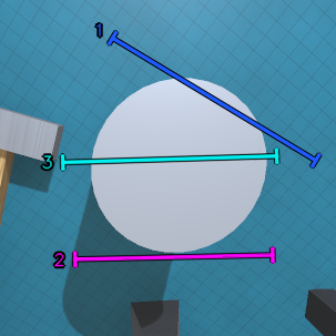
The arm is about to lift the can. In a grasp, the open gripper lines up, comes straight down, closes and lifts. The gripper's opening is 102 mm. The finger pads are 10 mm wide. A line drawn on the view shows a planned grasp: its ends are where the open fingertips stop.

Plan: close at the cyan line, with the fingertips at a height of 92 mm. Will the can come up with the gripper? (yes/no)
yes
